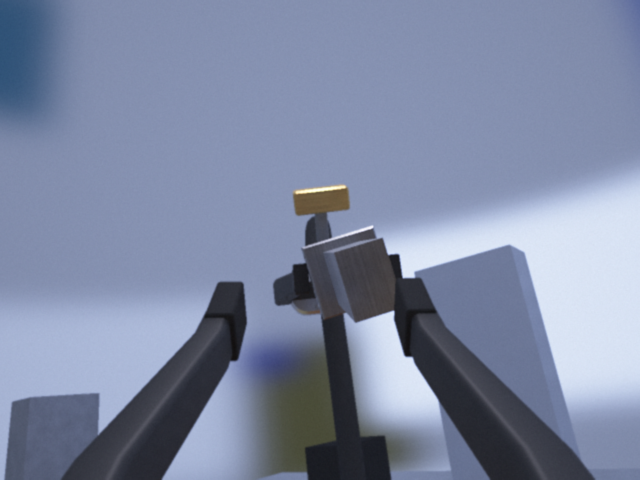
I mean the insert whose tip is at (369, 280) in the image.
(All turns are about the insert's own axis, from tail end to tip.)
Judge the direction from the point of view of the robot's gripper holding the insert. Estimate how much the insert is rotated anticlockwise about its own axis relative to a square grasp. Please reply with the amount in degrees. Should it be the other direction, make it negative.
-11
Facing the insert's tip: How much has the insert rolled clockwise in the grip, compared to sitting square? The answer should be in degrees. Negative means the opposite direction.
-11
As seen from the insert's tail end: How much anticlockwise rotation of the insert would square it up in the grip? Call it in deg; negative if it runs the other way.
11
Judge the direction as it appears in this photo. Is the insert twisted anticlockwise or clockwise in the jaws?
anticlockwise
